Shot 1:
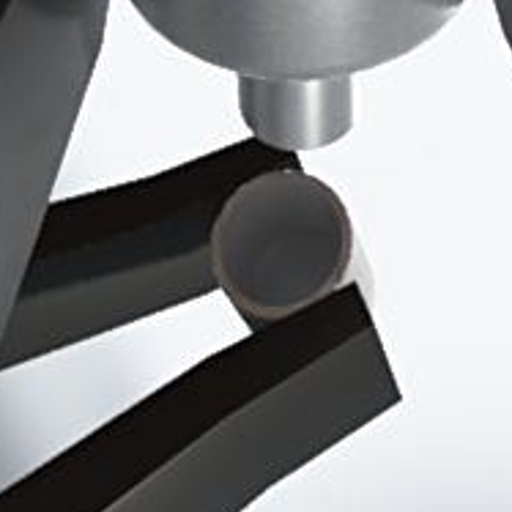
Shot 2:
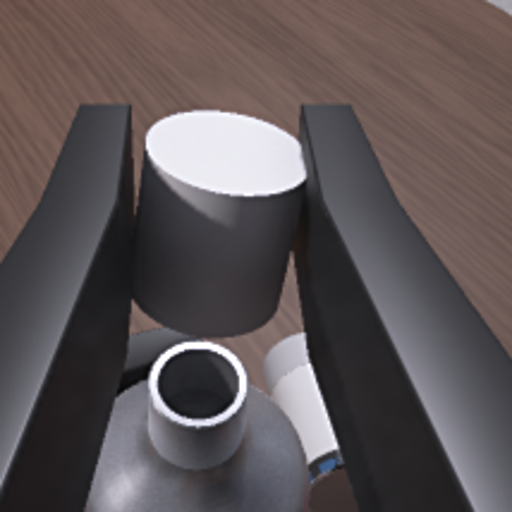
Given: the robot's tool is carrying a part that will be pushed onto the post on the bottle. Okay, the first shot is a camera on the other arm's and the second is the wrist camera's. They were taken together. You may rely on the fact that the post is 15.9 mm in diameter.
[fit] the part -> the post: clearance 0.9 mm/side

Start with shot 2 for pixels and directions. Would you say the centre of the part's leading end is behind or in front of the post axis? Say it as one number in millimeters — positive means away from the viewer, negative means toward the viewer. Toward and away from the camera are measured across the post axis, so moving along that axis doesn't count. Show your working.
Shot 2: leading end at (203, 288), post at (198, 382)
Shot 1: leading end at (280, 240), post at (300, 99)
Let g be the gap along the axis, d the offset away from shot 2's camera, and s the offset to the right in shot 2
s ≈ 0.1 mm
In shot 2 it looks 12.2 mm out along the axis: 0.54 g + 0.84 d = 12.2
In shot 1 it looks 18.8 mm out along the axis: 0.64 g - 0.3 d - 0.71 s = 18.8
Solving: g = 27.9 mm, d = -3.4 mm
Answer: -3.4

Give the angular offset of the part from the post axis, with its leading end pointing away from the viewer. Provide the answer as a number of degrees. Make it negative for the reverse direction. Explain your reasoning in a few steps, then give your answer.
If it were straight, the part would be seen about 38° from end-on
It's seen about 53° from end-on
Its rear end leans 53 - 38 = 15° away from the viewer, so its leading end points toward the viewer
Answer: -15
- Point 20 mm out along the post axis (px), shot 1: (302, 197)
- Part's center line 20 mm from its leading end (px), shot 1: (308, 291)
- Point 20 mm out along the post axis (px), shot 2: (202, 304)
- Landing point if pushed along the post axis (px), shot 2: (198, 401)
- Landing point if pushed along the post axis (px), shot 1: (275, 107)
